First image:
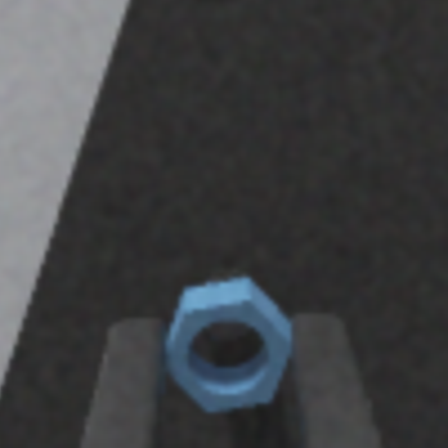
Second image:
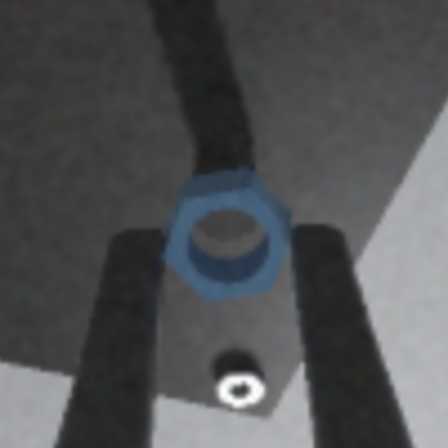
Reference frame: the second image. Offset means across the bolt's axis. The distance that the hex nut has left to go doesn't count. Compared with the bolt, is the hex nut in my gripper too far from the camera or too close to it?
It's too close to the camera.
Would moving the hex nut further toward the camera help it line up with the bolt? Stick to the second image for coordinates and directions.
No
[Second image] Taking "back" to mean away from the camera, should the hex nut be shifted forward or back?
back
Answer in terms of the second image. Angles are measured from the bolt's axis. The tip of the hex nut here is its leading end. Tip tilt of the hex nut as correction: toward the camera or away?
As correction, the tip should be tilted 17.7° toward the camera.
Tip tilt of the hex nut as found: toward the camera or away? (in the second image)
As found, the tip is tilted 17.7° away from the camera.
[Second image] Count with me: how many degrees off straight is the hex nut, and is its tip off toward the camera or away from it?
17.7 degrees, away from the camera.
